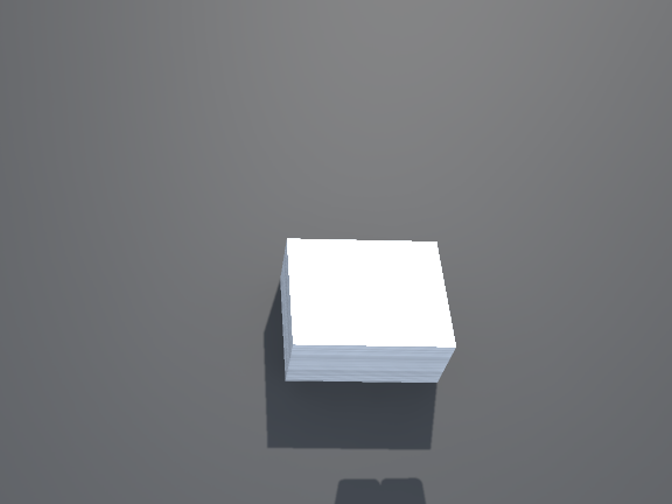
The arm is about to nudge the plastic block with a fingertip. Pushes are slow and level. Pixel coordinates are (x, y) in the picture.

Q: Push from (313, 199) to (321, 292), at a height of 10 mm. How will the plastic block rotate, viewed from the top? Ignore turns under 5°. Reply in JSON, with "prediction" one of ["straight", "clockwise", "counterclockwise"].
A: {"prediction": "counterclockwise"}
